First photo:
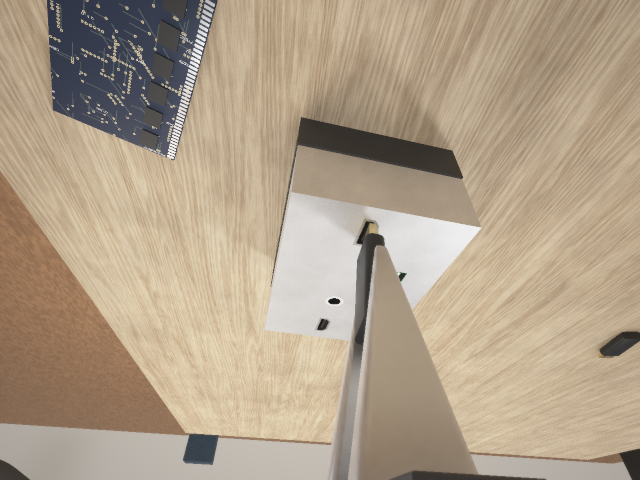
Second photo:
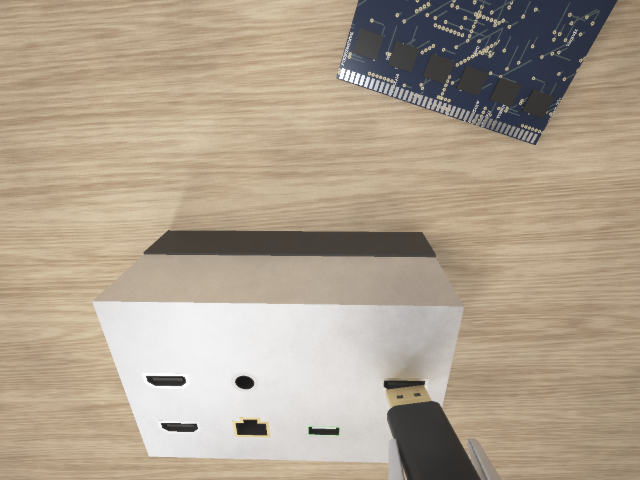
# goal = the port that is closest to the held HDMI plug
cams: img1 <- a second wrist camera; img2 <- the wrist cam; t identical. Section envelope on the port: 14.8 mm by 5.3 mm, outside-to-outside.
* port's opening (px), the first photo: (366, 233)
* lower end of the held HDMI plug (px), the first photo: (370, 236)
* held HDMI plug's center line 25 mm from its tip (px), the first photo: (370, 277)
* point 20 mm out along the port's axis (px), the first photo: (369, 270)
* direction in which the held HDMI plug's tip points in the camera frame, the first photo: [0.11, -0.64, 0.76]
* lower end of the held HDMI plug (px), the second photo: (404, 391)
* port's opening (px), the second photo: (403, 385)
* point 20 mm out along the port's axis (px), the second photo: (416, 439)
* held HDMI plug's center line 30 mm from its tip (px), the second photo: (440, 473)
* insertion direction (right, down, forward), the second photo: [0.03, -0.43, 0.90]
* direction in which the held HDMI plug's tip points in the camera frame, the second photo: [-0.10, -0.33, 0.94]
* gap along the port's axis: 1.3 mm
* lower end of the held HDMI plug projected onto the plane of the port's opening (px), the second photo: (403, 388)
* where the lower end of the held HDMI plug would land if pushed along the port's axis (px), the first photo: (370, 234)
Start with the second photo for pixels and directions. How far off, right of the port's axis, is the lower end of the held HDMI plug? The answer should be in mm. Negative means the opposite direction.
-0.3
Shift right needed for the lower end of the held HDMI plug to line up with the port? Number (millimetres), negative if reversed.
0.3
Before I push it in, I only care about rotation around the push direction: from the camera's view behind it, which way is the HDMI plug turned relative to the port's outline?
Counterclockwise
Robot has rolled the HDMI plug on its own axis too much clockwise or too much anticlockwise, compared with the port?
anticlockwise
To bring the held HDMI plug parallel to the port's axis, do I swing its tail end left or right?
left
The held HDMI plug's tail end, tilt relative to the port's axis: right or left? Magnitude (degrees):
right, 9°
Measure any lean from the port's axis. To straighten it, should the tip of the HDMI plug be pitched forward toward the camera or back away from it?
The tip should be pitched forward toward the camera.
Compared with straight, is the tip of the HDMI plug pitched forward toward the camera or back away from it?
The tip is pitched back away from the camera.
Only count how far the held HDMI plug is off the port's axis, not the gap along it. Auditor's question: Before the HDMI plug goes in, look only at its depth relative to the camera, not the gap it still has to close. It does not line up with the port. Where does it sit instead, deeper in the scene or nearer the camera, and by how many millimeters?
Deeper in the scene, 1.5 mm
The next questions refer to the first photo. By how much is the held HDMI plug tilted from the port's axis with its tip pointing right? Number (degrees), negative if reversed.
3
